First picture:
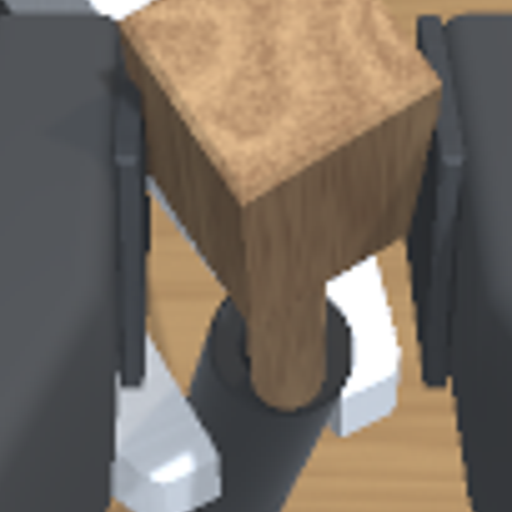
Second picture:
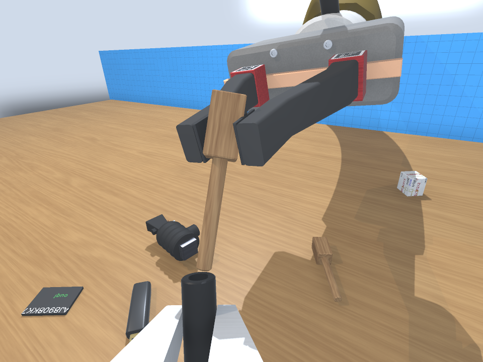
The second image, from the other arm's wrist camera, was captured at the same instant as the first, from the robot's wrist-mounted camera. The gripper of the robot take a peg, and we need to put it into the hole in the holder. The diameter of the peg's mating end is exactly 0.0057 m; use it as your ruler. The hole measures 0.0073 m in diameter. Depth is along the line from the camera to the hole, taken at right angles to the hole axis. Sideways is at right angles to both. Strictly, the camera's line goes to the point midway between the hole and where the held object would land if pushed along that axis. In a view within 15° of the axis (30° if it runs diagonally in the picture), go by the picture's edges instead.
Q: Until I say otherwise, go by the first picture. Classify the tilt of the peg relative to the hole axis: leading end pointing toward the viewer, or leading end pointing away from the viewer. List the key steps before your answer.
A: Leading end at x=287, y=375
50 mm back along its center line: x=281, y=146
If it were straight, that would be at x=418, y=74
The difference has a component of 111.8 px toward the viewer
At about 15.12 px/mm, that's 111.8 / 15.12 = 7.4 mm
Its back end leans asin(7.4 / 50) = 9° that way, so its leading end points away from the viewer
Final answer: away
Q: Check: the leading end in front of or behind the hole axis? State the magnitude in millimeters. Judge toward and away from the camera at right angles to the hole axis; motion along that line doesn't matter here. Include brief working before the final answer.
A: The first picture: leading end at x=287, y=375, hole at x=282, y=344
The second picture: leading end at x=203, y=269, hole at x=198, y=277
Let g be the gap along the axis, d the offset away from the first picture's camera, and s the offset to the right in the first picture
s ≈ 1.4 mm
In the first picture it looks -2.1 mm out along the axis: 0.39 g + 0.92 d - 0.01 s = -2.1
In the second picture it looks 2.6 mm out along the axis: 0.95 g - 0.15 d + 0.27 s = 2.6
Solving: g = 1.9 mm, d = -3.1 mm
Final answer: 3.1 mm in front
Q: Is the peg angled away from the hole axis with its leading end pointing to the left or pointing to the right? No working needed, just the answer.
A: right
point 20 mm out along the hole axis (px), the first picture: x=323, y=243
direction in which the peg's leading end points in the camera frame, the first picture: [0.04, 0.33, 0.94]
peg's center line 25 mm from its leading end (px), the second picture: x=213, y=201
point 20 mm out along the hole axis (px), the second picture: x=196, y=220
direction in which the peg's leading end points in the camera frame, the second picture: [-0.15, 0.99, -0.02]
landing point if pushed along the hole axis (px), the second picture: x=204, y=274
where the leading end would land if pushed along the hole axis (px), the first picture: x=284, y=383
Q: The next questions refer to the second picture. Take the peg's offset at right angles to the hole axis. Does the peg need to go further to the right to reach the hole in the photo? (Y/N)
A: N
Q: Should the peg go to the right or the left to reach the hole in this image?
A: The left
